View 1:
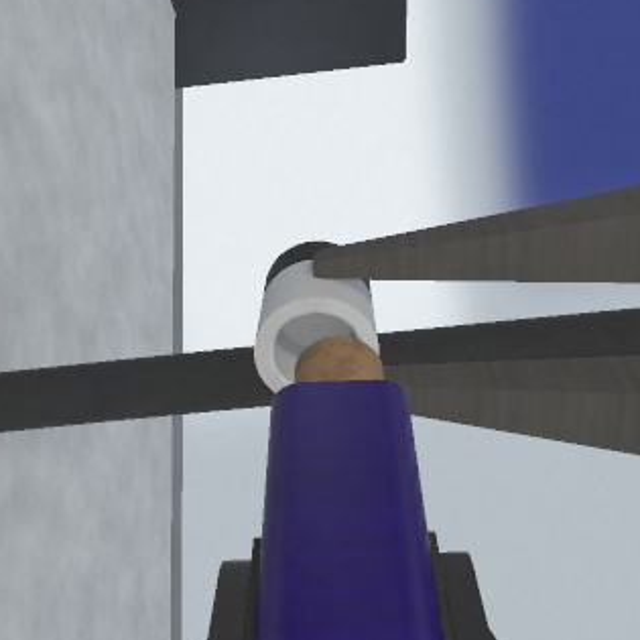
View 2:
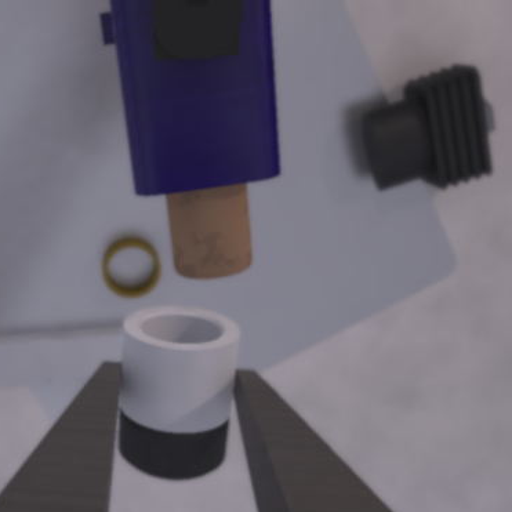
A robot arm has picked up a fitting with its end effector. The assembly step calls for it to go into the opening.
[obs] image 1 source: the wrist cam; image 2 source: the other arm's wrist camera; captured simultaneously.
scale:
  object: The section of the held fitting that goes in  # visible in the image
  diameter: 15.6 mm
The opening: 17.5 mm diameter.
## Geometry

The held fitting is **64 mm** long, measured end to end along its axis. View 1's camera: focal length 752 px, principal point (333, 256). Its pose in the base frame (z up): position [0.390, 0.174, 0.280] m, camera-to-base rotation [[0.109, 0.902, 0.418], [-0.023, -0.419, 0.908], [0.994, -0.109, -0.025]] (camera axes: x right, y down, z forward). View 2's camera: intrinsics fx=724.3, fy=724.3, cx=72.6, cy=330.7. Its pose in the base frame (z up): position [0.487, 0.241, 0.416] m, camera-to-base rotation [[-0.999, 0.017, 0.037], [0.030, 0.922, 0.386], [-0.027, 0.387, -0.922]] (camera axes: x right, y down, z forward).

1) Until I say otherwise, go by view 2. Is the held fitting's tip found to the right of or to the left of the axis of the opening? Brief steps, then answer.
Leading end at (213, 267), opening at (181, 326)
Gap along the axis ≈ 14.9 mm
Pushed straight in, it lands at (206, 335)
Its miss has a component of 26.2 px to the right
Scale that way ≈ 4.77 px/mm
Offset = 26.2 / 4.77 = 5.5 mm
=> Right
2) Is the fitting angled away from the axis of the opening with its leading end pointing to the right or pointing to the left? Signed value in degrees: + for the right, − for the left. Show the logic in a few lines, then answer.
Leading end at (213, 267)
30 mm back along its center line: (198, 114)
If it were straight, that would be at (228, 112)
The difference has a component of 29.5 px to the left
At about 5.46 px/mm, that's 29.5 / 5.46 = 5.4 mm
Its rear end leans asin(5.4 / 30) = 10° that way, so its leading end points to the right
=> 10
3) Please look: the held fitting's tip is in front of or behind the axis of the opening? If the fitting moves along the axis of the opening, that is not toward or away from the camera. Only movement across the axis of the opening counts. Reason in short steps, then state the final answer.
View 2: leading end at (213, 267), opening at (181, 326)
View 1: leading end at (338, 369), opening at (316, 353)
Let g be the gap along the axis, d the offset away from view 2's camera, and s the offset to the right in view 2
s ≈ 5.5 mm
In view 2 it looks 12.4 mm out along the axis: 0.93 g + 0.37 d - 0.01 s = 12.4
In view 1 it looks 3.9 mm across the axis (right is positive): -1.0 d + 0.03 s = 3.9
Solving: g = 14.9 mm, d = -3.7 mm
=> In front
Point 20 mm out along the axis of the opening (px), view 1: (315, 410)
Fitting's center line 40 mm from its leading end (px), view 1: (345, 569)
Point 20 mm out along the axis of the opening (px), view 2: (188, 235)
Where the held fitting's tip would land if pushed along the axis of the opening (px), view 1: (337, 329)
